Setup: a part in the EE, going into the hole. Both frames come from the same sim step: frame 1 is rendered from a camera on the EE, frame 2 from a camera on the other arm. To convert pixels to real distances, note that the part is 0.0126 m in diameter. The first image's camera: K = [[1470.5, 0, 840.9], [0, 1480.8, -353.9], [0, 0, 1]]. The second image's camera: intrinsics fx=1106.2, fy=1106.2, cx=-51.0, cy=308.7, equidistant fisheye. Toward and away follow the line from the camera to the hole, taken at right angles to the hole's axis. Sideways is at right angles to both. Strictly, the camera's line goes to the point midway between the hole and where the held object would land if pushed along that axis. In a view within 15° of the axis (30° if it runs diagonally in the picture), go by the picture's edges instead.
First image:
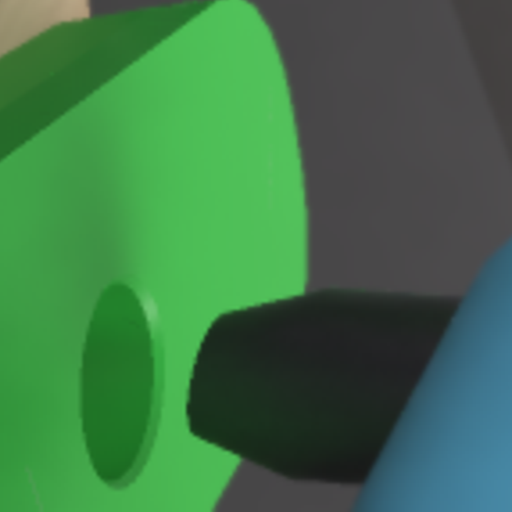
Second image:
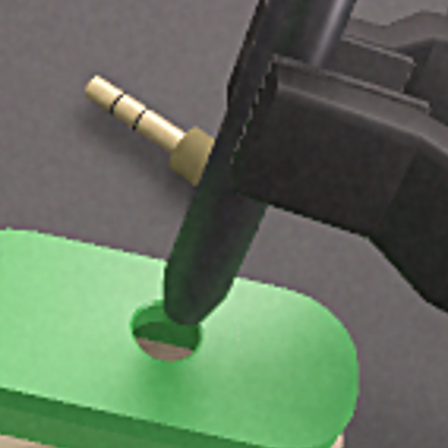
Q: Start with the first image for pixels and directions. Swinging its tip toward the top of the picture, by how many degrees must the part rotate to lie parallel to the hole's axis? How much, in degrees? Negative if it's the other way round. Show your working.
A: Tip at [212, 373]
10 mm back along its center line: [348, 383]
If it were straight, that would be at [351, 348]
The difference has a component of 34.5 px toward the bottom of the picture
At about 15.08 px/mm, that's 34.5 / 15.08 = 2.3 mm
Its back end leans asin(2.3 / 10) = 13° that way, so its tip points toward the top of the picture
Final answer: -13

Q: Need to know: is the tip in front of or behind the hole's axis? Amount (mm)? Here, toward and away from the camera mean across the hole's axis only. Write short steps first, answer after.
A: The first image: tip at [212, 373], hole at [125, 378]
The second image: tip at [183, 310], hole at [167, 330]
Let g be the gap along the axis, d the offset away from the first image's camera, and s the offset downward in the first image
s ≈ 0.8 mm
In the first image it looks 5.7 mm out along the axis: 0.92 g + 0.39 d = 5.7
In the second image it looks 1.7 mm across the axis (right is positive): -0.96 d + 0.27 s = 1.7
Solving: g = 6.9 mm, d = -1.5 mm
Final answer: 1.5 mm in front
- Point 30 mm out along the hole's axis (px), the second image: [201, 227]
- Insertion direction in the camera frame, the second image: [-0.04, 0.59, 0.81]
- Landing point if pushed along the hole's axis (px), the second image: [175, 331]
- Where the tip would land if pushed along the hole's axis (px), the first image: [115, 391]

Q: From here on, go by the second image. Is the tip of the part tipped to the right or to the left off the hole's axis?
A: Left

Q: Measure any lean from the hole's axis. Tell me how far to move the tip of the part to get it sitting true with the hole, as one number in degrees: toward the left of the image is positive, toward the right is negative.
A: -4°
